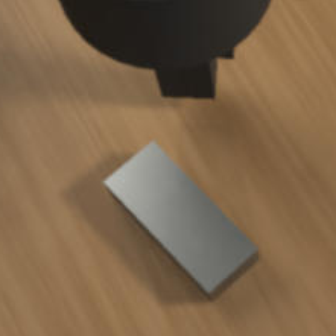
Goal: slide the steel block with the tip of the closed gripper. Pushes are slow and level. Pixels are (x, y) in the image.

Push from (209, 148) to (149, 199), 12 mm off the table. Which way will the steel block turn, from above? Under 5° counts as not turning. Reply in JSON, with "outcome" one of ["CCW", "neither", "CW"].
{"outcome": "CCW"}
